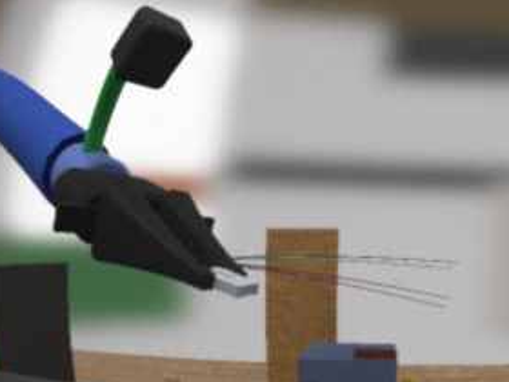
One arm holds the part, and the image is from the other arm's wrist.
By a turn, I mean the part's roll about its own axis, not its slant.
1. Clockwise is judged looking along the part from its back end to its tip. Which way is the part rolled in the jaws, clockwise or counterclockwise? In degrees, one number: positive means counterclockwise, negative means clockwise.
-6

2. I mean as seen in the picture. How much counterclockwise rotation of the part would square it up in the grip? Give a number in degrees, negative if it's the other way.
-6
